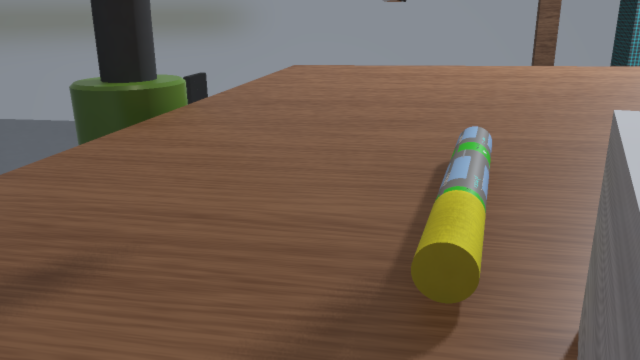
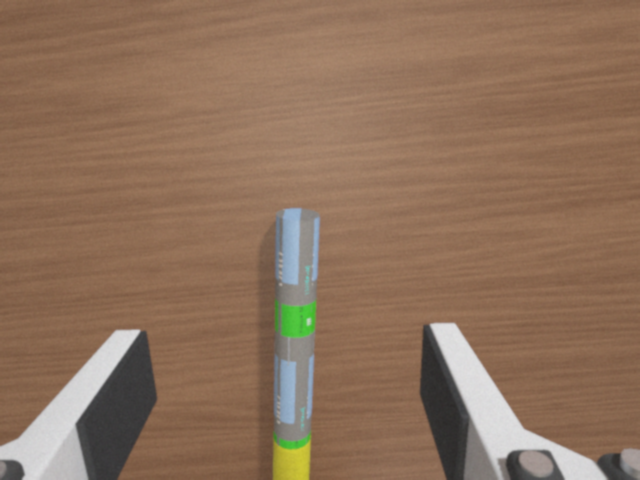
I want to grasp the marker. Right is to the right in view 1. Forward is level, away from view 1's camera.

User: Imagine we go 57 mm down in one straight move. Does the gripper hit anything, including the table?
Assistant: No.
